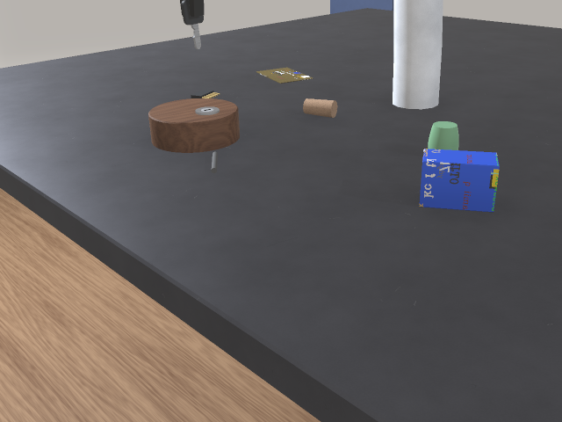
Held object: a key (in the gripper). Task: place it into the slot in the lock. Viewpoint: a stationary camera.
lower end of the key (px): (198, 49)
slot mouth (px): (207, 109)
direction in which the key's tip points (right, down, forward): [0.09, 0.92, 0.37]
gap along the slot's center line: 63.5 mm
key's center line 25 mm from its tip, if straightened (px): (195, 23)
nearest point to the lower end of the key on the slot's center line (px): (202, 48)
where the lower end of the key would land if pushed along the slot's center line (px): (203, 111)

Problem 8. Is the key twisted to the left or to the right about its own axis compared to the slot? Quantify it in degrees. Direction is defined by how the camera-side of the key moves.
Hard to tell from this view: somewhere between 19° left and 44° right. I'd look again from closer, or from another side.

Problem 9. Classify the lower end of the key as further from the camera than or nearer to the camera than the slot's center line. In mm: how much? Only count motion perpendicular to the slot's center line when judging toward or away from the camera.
Hard to tell from this view: probably between 17.0 mm nearer and 1.0 mm nearer. A closer look or another angle would help.

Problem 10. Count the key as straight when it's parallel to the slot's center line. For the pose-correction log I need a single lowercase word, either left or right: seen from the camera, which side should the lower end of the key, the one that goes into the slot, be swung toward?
left

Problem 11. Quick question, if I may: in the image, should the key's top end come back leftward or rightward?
It should come back 4° rightward.

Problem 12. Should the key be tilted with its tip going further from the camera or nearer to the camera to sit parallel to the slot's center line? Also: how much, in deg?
Hard to tell from this view: somewhere between 18° nearer and 13° further. A closer look or another angle would help.
